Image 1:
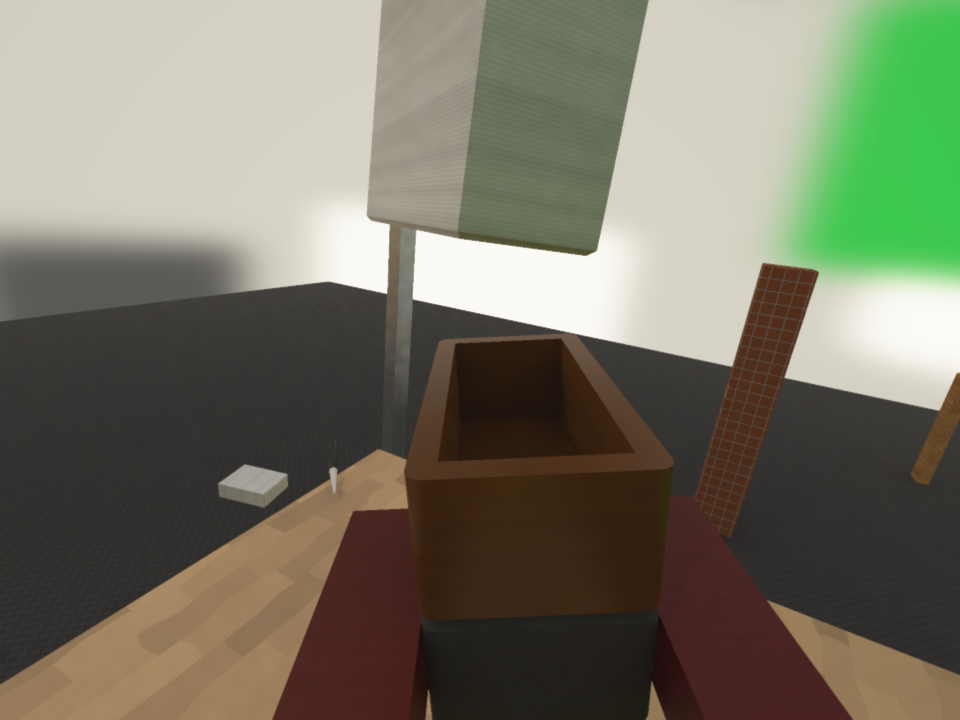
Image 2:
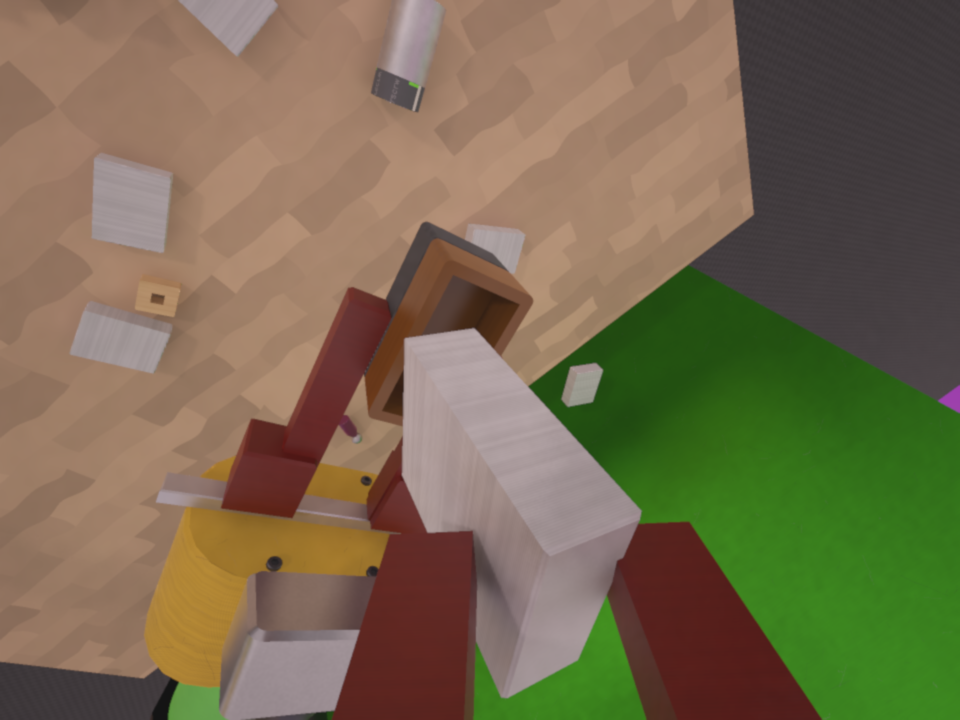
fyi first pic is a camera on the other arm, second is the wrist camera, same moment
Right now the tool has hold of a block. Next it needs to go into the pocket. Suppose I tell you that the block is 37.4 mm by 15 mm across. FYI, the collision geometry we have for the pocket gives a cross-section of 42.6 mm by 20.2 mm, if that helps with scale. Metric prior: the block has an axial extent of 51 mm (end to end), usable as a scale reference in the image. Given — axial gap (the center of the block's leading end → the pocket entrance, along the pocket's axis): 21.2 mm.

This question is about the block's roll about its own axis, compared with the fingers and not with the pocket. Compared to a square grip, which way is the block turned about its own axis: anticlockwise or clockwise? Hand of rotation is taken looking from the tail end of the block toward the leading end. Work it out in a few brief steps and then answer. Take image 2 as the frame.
Across its leading end, its midline runs from (405, 411) to (462, 399)
Square in the fingers, that would run from (405, 415) to (462, 394)
So it's rolled about 11° clockwise
Answer: Clockwise
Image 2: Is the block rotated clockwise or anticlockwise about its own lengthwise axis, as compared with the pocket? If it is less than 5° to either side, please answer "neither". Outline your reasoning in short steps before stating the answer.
Across its leading end, its midline runs from (405, 411) to (462, 399)
Matched to the pocket, that would run from (408, 400) to (459, 409)
So it's rolled about 24° anticlockwise
Answer: Anticlockwise
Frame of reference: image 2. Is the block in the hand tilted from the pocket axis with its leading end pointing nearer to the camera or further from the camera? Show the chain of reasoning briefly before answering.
If it were straight, the block would be seen about 38° from end-on
It's seen about 44° from end-on
Its tail end leans 44 - 38 = 6° further from the camera, so its leading end points nearer to the camera
Answer: Nearer
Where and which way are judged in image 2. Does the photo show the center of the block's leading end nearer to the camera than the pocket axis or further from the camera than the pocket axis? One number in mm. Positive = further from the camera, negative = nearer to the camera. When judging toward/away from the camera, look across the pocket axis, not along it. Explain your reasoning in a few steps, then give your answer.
Image 2: leading end at (434, 404), pocket at (449, 358)
Image 1: leading end at (455, 234), pocket at (518, 381)
Let g be the gap along the axis, d the offset away from image 2's camera, and s the offset to the right in image 2
s ≈ -7.1 mm
In image 2 it looks 8.2 mm out along the axis: 0.55 g + 0.83 d + 0.04 s = 8.2
In image 1 it looks 18.7 mm out along the axis: 0.93 g - 0.24 d + 0.27 s = 18.7
Solving: g = 21.2 mm, d = -3.8 mm
Answer: -3.8
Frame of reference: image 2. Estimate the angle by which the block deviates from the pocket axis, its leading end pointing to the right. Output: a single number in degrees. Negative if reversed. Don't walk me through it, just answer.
-10
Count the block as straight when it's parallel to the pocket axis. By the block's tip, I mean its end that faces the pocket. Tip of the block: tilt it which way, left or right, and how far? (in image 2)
10° to the right
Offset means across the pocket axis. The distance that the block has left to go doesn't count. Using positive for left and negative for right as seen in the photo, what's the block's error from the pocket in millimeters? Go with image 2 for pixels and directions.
+7.1 mm
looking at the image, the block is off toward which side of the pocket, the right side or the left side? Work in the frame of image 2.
the left side
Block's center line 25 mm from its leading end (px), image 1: (484, 5)
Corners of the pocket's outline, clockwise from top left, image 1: (455, 343), (561, 338), (635, 452), (437, 461)
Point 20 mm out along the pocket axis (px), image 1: (515, 240)
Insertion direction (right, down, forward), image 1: [0.05, 0.95, 0.32]
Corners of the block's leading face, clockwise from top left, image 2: (406, 339), (469, 330), (456, 456), (404, 470)
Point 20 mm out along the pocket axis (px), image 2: (467, 403)
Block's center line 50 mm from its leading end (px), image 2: (562, 612)
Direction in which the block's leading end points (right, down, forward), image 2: [-0.44, -0.52, 0.73]
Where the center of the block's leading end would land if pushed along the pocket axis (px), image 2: (419, 356)
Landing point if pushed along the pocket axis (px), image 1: (465, 389)
